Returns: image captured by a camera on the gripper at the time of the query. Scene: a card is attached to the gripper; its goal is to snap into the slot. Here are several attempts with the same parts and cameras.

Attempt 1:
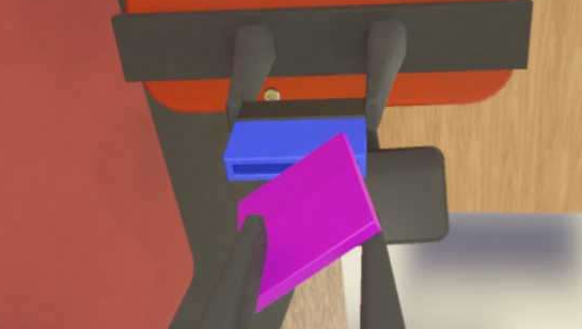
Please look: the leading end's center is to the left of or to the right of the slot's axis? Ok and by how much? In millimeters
0 mm
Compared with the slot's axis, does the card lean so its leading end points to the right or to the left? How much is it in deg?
9° left
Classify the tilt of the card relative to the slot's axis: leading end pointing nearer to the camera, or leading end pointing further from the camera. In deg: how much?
11° further
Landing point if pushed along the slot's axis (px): (294, 160)
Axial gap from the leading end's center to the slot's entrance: 3 mm

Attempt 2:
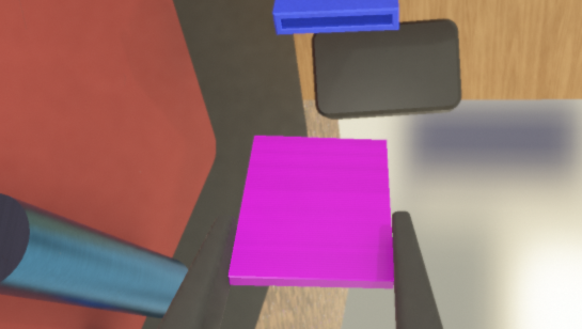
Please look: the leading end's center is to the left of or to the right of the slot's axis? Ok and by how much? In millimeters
1 mm left
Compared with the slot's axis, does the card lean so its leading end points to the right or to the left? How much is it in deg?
0°
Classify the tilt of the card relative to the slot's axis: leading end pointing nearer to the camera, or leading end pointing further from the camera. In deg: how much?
2° further
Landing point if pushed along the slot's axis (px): (329, 34)
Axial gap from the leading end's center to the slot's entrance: 35 mm

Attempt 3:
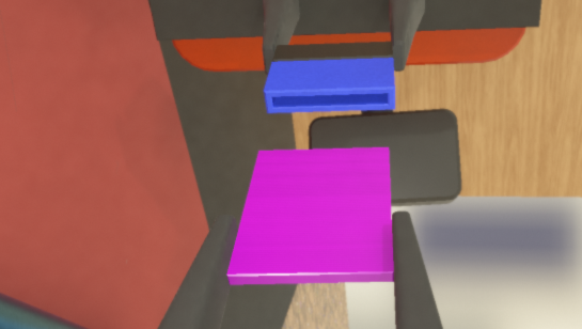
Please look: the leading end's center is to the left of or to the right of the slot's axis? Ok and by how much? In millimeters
0 mm
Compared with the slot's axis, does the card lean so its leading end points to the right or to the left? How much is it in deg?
0°
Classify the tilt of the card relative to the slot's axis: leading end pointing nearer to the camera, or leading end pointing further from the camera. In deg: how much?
0°
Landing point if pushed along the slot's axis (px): (329, 101)
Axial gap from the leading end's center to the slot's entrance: 19 mm
